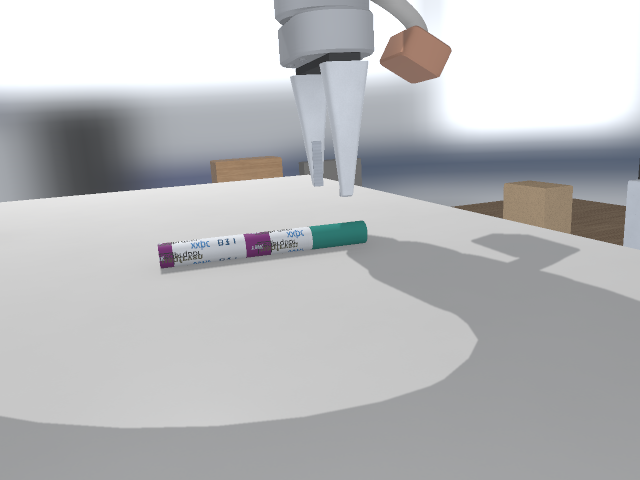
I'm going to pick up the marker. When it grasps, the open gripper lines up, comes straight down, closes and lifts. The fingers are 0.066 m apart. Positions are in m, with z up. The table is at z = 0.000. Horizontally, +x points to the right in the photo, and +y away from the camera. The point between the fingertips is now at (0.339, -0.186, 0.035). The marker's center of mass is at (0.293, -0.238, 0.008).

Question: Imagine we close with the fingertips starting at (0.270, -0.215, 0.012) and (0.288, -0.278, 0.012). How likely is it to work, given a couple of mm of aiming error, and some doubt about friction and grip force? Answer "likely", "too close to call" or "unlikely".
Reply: too close to call
